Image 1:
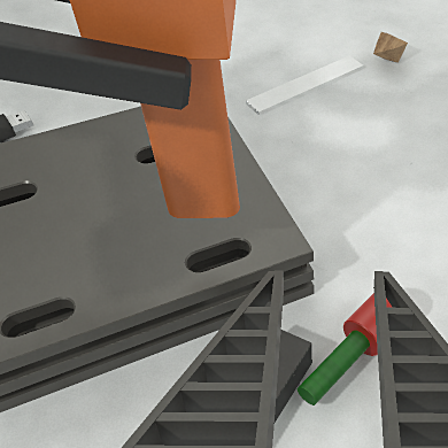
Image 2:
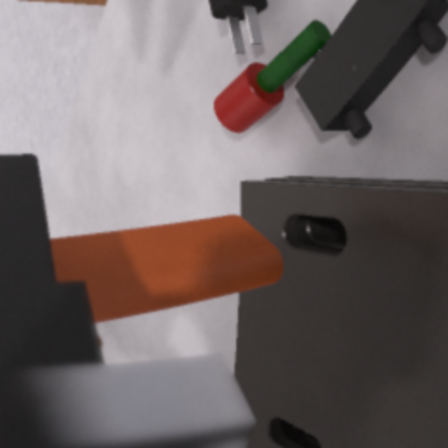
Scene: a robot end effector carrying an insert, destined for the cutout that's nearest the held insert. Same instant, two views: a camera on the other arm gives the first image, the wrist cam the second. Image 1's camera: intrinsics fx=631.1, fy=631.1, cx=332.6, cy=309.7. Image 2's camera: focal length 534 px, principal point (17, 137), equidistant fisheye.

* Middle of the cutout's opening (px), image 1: (218, 254)
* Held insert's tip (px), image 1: (204, 210)
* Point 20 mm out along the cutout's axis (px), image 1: (212, 224)
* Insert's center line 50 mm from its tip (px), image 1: (184, 107)
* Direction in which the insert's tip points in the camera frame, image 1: [-0.02, 0.61, 0.80]
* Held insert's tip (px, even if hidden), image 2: (255, 247)
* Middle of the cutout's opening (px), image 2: (312, 234)
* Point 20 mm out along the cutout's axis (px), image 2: (272, 242)
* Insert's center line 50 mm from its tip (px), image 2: (112, 273)
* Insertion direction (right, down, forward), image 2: [0.96, -0.03, 0.29]
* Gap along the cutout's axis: 29.6 mm
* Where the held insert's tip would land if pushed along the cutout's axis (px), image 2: (317, 234)
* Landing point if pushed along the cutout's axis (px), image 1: (213, 256)
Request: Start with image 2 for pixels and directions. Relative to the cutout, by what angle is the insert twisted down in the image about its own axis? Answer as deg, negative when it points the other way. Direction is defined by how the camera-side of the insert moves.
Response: 24
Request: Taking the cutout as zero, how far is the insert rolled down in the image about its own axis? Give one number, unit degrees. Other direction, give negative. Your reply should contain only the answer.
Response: 24
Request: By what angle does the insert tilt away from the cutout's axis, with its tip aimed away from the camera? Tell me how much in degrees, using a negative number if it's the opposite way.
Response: -1
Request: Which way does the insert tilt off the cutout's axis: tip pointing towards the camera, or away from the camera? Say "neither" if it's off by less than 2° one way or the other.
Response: neither
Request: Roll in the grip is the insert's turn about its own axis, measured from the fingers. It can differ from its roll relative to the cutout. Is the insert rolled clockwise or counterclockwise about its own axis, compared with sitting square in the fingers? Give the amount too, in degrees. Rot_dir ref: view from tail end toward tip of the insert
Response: Clockwise, 6°
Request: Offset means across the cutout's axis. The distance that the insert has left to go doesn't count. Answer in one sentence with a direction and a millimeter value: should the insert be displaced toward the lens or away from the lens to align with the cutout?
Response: It should be displaced 2.2 mm away from the lens.
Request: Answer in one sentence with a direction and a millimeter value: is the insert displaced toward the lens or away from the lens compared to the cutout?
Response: It is displaced 2.2 mm toward the lens.
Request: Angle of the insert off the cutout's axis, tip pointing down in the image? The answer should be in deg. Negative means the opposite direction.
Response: -1
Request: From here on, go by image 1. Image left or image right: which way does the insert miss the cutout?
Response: Image left
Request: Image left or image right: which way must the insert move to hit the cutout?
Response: Image right
